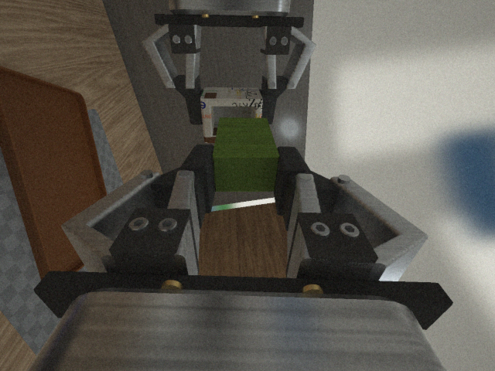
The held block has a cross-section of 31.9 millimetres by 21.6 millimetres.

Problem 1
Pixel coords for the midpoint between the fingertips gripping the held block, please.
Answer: (245, 167)
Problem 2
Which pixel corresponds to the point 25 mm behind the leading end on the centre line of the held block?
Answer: (243, 148)
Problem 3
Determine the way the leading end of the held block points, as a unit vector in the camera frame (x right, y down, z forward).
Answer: [-0.03, -0.57, 0.82]
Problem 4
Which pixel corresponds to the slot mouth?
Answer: (233, 122)
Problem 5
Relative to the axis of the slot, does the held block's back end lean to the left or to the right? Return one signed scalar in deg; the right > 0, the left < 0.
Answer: -1
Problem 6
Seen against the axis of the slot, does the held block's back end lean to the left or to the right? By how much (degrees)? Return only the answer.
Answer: Left, 1°
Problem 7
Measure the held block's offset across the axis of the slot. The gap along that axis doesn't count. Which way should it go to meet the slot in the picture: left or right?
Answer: Left
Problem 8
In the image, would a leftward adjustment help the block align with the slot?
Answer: Yes
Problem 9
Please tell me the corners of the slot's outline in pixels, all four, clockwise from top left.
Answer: (210, 106), (255, 106), (253, 135), (212, 136)
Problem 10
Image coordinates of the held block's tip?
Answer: (242, 132)
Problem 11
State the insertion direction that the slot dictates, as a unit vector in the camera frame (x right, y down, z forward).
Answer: [-0.05, -0.59, 0.81]
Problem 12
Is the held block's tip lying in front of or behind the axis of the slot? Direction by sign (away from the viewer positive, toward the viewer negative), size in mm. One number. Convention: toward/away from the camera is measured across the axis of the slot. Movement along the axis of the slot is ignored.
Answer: -3
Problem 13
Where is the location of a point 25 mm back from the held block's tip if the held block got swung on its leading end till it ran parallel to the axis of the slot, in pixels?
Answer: (245, 149)
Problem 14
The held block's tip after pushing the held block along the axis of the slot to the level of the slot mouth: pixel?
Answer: (241, 117)
